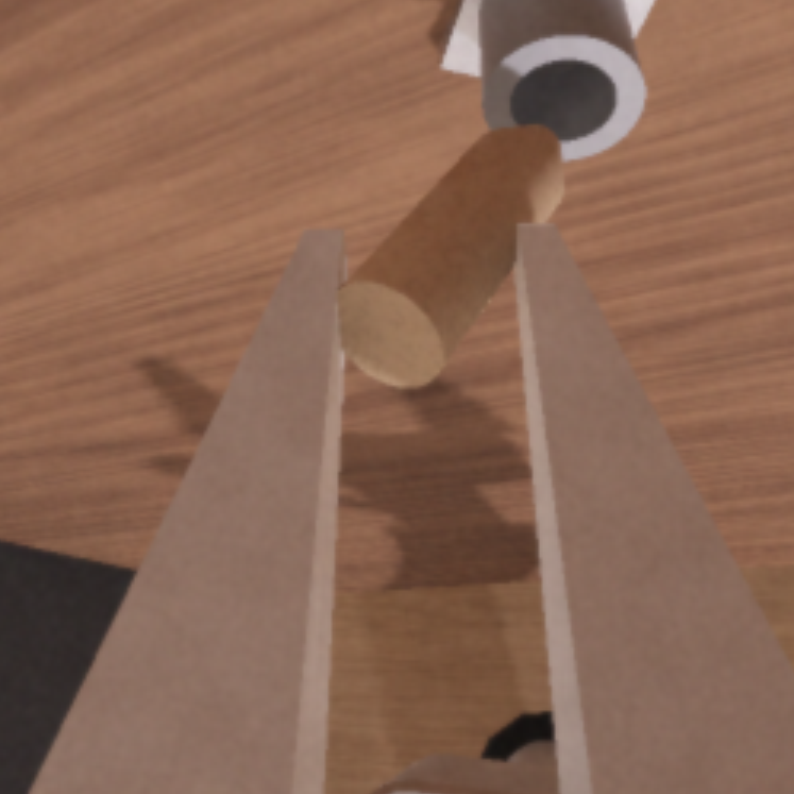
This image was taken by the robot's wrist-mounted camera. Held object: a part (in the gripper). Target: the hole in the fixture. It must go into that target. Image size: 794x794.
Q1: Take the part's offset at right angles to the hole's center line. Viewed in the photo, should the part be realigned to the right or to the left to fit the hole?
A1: Right
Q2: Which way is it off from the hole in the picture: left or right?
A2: Left
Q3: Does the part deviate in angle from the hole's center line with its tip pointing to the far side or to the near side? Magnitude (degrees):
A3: 17 degrees to the far side
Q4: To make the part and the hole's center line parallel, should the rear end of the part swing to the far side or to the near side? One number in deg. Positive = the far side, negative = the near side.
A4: 17
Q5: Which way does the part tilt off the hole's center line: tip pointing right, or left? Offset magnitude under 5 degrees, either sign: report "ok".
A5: right
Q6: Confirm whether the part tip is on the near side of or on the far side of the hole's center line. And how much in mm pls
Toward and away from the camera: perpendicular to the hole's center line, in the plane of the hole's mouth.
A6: 4 mm to the far side
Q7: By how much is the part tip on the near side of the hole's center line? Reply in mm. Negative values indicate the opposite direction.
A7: -4
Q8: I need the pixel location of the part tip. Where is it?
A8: (538, 146)
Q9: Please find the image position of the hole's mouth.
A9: (563, 102)
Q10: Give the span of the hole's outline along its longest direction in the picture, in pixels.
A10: 108
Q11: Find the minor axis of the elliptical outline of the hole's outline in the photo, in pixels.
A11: 81
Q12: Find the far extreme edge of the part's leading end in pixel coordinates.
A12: (539, 166)
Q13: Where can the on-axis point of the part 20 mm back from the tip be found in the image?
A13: (478, 220)
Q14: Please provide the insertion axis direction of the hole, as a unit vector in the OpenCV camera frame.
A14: [-0.03, -0.71, 0.70]
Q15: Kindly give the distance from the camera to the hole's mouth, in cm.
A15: 13.4 cm
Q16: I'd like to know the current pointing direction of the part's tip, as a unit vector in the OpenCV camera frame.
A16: [0.42, -0.49, 0.76]
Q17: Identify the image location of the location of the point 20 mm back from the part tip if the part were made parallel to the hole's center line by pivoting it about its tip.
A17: (550, 256)
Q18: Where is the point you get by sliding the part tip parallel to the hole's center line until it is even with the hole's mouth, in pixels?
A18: (537, 129)
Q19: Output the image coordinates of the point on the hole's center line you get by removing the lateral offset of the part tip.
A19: (565, 118)
